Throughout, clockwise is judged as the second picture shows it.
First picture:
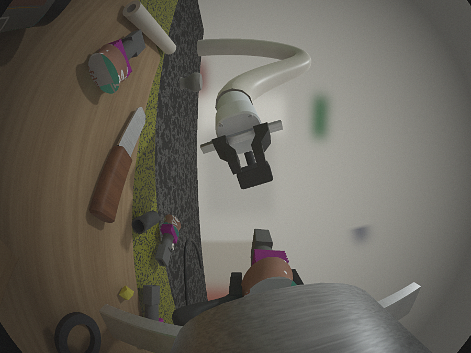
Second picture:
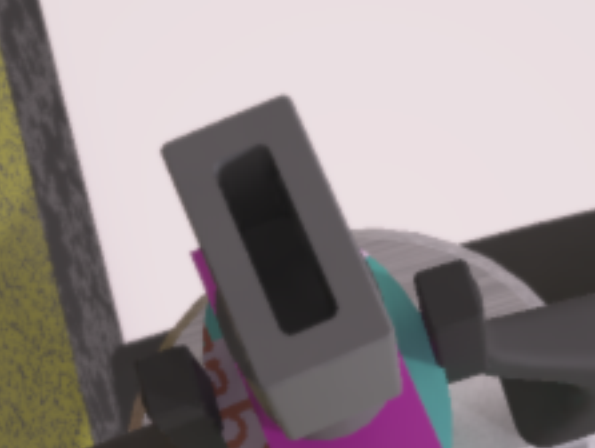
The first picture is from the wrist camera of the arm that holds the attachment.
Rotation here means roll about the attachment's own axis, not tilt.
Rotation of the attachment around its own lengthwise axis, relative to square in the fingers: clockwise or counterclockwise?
Counterclockwise

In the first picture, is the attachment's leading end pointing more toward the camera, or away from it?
Away
